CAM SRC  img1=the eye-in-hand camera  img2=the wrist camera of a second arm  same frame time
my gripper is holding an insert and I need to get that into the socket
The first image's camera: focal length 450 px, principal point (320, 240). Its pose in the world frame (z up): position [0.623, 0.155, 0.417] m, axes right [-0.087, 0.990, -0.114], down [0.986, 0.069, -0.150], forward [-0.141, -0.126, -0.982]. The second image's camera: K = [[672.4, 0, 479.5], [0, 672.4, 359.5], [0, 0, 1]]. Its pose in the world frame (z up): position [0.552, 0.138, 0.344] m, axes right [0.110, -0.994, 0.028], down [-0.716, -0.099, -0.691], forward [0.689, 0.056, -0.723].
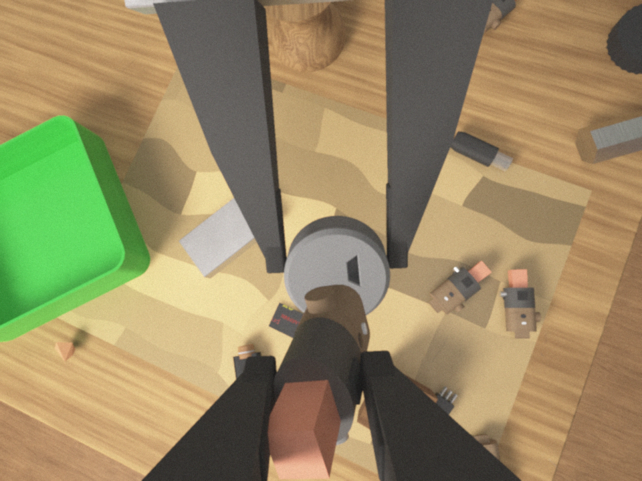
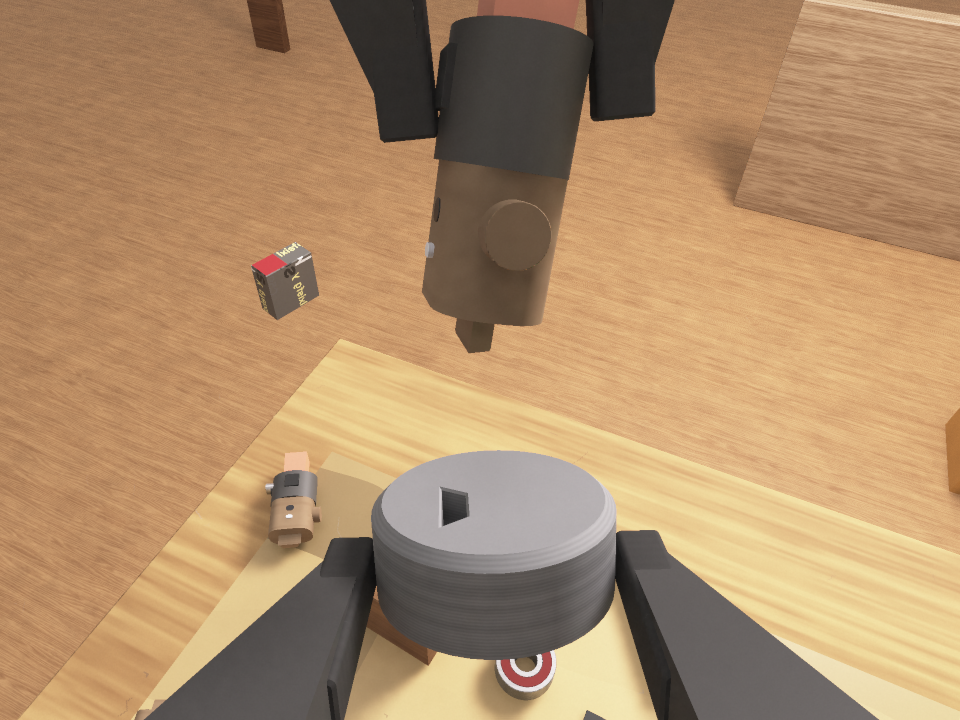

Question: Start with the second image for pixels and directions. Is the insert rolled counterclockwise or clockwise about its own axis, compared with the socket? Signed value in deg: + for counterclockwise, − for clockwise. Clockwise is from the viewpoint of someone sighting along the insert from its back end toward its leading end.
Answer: 9
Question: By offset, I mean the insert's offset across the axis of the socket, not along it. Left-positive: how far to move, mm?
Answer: 4.1 mm
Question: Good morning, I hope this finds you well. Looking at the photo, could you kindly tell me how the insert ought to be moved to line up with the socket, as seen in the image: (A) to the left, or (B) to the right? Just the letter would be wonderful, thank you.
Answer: A
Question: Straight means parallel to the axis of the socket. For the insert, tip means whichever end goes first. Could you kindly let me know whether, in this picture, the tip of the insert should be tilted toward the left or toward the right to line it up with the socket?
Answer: The tip should be tilted toward the right.
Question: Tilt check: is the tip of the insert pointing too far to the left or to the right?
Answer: left
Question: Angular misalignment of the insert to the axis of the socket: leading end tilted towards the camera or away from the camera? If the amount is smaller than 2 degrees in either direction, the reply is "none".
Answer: none
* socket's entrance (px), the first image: (353, 271)
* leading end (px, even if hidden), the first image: (343, 308)
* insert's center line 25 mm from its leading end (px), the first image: (328, 356)
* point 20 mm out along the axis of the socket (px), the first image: (355, 297)
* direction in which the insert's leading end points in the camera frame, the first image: [0.21, -0.37, 0.90]
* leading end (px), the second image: (473, 343)
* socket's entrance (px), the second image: (453, 505)
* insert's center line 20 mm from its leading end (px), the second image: (493, 210)
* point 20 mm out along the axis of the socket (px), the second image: (448, 387)
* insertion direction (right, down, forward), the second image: [0.03, 0.96, 0.27]
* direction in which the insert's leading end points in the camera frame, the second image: [-0.15, 0.95, 0.27]
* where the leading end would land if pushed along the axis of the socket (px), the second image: (479, 504)
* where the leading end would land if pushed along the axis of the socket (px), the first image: (342, 271)
